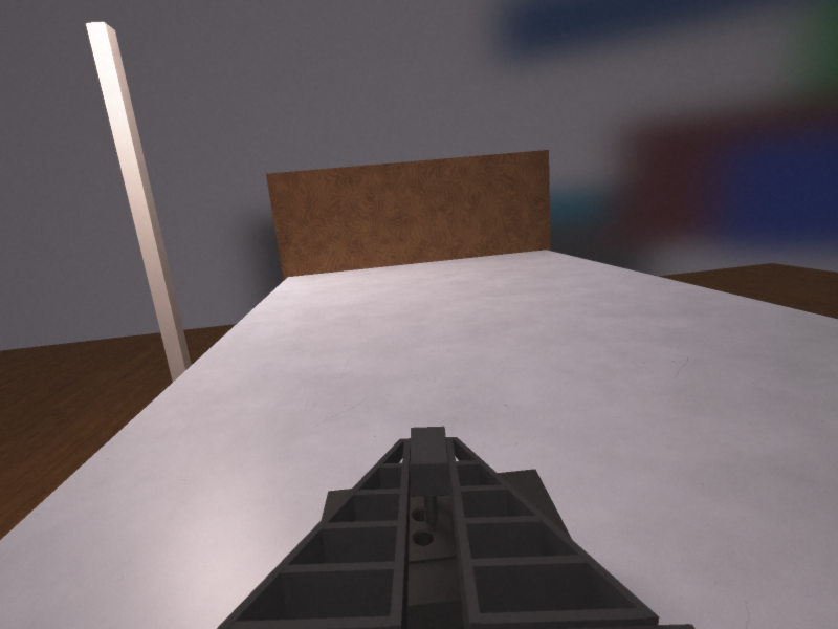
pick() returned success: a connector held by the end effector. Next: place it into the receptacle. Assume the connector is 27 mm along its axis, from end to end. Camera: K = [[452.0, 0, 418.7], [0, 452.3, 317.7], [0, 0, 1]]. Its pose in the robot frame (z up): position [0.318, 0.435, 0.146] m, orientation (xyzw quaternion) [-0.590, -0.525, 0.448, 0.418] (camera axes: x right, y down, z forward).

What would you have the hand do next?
Tilt the connector's top 3° to the left, pivoting on its leading end. Turn it 3° anticlockwise, as seen from its top. Shift the connector 3.5 mm to the left and 6.6 mm toward the viewer. Then guide it straight in.

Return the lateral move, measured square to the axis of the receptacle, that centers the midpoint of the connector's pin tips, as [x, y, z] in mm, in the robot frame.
[6.7, -3.5, 0.0]

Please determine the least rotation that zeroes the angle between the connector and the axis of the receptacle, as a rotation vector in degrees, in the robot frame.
[3, 0, 0]

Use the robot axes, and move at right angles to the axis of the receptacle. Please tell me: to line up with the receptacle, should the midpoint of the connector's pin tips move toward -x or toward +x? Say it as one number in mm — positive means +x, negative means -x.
6.7

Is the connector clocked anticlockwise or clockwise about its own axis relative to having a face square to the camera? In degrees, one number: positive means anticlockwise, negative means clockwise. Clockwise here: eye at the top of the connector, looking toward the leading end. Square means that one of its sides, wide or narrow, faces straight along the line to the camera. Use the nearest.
0
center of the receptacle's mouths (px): [422, 525]
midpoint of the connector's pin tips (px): [430, 508]
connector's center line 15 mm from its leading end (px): [429, 472]
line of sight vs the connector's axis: 52°
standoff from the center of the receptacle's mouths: 1.4 mm
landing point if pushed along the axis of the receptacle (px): [431, 511]
